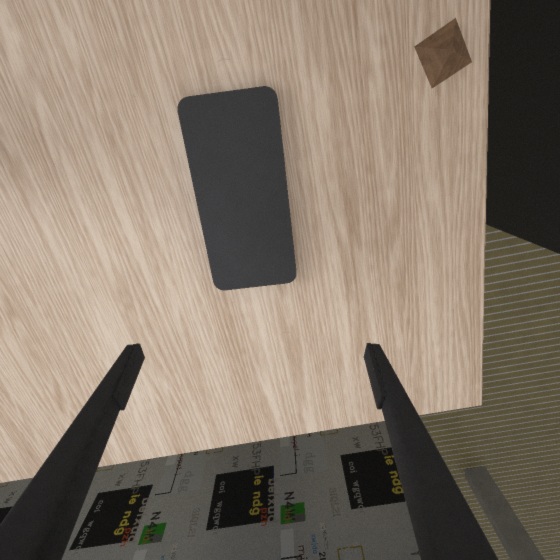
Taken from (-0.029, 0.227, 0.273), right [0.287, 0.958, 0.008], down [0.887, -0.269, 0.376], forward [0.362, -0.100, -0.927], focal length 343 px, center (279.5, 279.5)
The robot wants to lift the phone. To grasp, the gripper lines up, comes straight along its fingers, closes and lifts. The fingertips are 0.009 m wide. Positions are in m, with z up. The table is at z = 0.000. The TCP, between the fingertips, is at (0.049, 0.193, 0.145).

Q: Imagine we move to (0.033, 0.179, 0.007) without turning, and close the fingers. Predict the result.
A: It's held firmly, and lifts cleanly.

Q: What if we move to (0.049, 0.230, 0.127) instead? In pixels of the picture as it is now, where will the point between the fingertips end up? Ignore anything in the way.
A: (332, 308)

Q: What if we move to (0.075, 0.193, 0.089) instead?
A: (273, 332)

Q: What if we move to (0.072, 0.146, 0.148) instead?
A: (175, 417)

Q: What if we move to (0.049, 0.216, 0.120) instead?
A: (301, 309)

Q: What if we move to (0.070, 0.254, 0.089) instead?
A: (369, 299)

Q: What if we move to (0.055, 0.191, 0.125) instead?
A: (258, 335)

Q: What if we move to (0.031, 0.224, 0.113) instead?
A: (307, 268)

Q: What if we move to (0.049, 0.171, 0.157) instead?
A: (201, 379)
